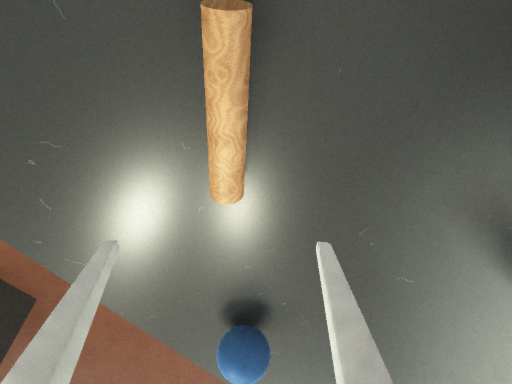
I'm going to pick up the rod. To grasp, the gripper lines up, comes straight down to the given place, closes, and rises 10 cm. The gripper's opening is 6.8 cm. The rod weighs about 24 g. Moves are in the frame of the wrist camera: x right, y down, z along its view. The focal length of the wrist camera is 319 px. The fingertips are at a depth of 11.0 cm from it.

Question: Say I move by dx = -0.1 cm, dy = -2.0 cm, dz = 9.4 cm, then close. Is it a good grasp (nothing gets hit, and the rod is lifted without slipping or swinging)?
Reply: Yes.

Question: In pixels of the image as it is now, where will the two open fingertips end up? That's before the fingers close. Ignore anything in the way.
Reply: [180, 188] and [287, 188]

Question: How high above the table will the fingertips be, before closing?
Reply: 1.1 cm
